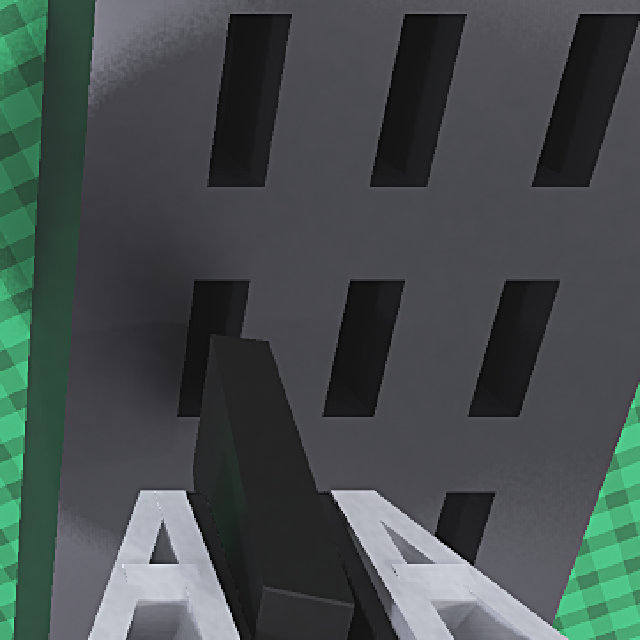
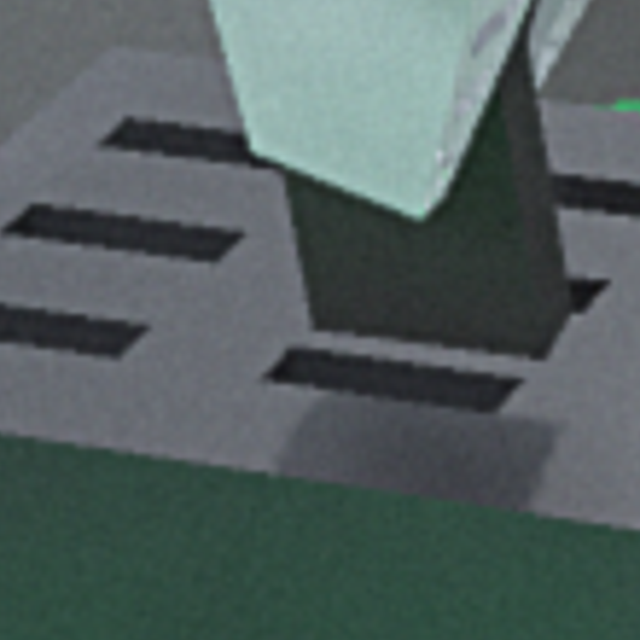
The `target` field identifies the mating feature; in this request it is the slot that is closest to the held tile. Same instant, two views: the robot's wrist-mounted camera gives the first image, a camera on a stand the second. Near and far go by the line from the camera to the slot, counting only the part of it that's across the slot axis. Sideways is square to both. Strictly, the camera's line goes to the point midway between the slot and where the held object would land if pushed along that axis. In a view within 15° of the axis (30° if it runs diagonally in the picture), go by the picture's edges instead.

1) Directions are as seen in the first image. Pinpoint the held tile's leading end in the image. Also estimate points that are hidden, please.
(228, 407)
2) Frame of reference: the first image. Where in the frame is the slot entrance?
(212, 351)
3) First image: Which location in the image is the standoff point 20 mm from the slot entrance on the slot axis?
(278, 459)
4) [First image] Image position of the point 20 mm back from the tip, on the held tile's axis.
(254, 528)
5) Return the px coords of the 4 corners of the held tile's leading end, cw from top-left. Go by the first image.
(211, 333), (268, 340), (245, 478), (192, 469)
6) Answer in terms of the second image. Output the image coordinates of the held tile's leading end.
(442, 322)
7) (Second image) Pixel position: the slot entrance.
(391, 379)
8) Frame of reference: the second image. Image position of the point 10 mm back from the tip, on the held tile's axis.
(425, 227)
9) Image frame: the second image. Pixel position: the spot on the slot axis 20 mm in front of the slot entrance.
(381, 161)
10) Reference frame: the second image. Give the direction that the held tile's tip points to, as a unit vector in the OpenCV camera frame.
[0.15, 0.85, 0.51]
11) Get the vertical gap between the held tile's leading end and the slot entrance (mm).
6
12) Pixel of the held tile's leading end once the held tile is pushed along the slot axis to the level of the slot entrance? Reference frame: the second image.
(445, 383)
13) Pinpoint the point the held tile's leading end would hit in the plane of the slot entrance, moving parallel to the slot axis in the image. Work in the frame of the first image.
(212, 380)
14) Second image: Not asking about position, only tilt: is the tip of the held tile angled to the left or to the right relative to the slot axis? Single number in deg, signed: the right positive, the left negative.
6
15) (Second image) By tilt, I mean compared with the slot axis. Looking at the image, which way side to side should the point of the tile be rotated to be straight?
Left
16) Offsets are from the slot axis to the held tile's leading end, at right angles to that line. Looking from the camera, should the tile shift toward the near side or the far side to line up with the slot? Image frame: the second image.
Far side
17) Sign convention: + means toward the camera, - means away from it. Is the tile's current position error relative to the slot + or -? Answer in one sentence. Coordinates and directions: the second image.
The error is +.
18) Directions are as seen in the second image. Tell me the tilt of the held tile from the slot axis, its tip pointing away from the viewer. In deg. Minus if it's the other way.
13
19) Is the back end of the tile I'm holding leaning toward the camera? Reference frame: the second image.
Yes.
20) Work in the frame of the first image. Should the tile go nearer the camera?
Yes
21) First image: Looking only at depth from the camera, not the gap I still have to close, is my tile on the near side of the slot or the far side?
It's on the far side.
